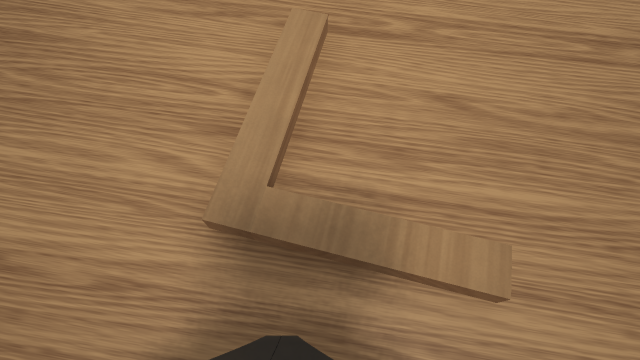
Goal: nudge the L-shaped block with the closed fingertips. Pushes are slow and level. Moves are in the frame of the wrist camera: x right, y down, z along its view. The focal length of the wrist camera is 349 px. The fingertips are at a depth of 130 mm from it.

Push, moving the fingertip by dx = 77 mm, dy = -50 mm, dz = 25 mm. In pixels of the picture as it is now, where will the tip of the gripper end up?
(462, 203)

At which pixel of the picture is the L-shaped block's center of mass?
(316, 161)

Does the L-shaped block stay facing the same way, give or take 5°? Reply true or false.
false

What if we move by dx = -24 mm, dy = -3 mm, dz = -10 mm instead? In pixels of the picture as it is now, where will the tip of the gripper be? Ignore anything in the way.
(207, 346)

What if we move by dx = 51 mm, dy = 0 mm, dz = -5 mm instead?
(422, 349)
